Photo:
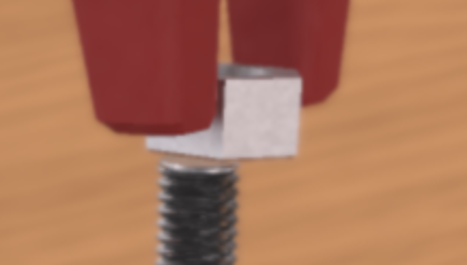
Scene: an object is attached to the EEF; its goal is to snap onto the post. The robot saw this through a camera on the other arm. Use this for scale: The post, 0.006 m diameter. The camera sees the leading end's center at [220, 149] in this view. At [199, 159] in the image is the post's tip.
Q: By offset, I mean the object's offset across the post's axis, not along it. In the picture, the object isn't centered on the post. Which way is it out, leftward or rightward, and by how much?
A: Rightward, 1.4 mm
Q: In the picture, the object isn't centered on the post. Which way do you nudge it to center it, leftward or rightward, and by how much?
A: Leftward, 1.4 mm
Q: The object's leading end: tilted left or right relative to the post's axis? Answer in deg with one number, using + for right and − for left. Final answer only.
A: -1
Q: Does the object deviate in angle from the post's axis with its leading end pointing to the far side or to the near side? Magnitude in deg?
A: 1° to the near side
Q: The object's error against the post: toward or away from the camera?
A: Toward
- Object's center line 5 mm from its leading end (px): [224, 72]
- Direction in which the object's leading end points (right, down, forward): [-0.05, 0.95, 0.30]
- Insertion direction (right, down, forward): [-0.03, 0.94, 0.33]
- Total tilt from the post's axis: 2°
